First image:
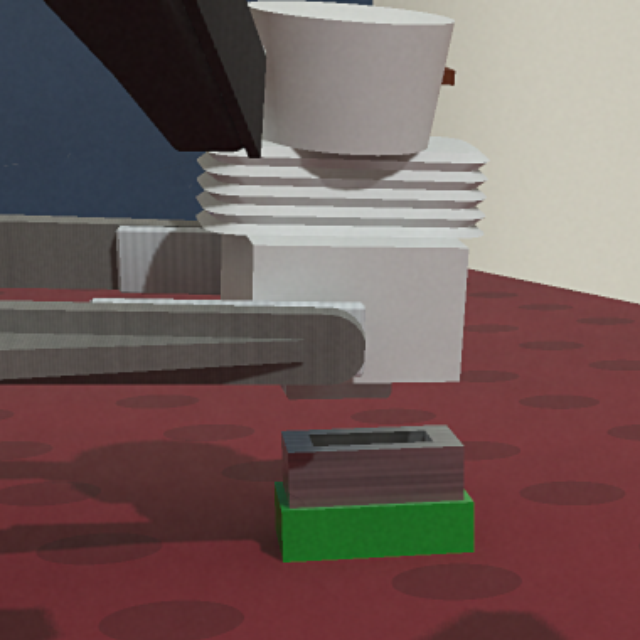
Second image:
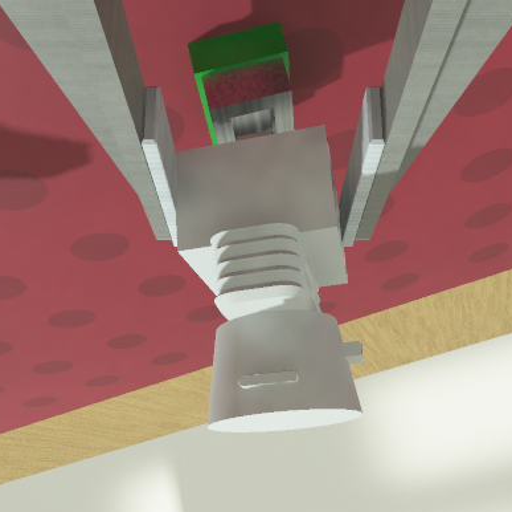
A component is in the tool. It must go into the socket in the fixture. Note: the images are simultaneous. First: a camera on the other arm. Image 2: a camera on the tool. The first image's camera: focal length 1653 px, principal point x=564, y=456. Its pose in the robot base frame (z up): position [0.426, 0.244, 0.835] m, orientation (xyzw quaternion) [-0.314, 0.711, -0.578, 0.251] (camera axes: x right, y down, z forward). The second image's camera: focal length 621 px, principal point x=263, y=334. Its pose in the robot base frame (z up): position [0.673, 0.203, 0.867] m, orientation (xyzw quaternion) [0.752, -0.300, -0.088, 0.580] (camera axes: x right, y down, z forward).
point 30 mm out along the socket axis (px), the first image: x=366, y=235
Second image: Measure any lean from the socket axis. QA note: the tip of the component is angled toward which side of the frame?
Right
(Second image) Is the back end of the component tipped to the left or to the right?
left
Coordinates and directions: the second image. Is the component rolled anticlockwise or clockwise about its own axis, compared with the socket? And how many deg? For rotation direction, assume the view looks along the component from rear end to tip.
7 degrees anticlockwise
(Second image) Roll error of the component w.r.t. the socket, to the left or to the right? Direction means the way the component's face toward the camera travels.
left
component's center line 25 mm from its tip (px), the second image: x=271, y=269
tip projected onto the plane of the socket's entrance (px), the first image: x=335, y=439
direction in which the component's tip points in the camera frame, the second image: [-0.08, -0.96, 0.26]
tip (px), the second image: x=260, y=153
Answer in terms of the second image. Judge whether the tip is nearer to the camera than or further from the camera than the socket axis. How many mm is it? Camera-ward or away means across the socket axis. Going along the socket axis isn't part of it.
5.2 mm nearer
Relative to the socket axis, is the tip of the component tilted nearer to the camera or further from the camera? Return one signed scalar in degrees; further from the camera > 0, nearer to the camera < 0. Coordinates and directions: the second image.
-3
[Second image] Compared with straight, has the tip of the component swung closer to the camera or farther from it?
closer
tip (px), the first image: x=334, y=392
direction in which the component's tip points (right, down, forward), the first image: [-0.09, 0.94, 0.33]
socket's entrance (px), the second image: x=256, y=139
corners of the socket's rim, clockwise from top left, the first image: x=308, y=434, x=425, y=430, x=433, y=441, x=313, y=446
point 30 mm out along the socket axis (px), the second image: x=288, y=264
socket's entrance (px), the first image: x=370, y=438
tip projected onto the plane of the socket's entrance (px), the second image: x=253, y=124
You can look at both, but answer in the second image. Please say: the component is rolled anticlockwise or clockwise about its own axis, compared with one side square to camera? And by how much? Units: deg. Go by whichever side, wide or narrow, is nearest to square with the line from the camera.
9 degrees anticlockwise
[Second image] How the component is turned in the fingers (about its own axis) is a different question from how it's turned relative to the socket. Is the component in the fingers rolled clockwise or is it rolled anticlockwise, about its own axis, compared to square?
anticlockwise
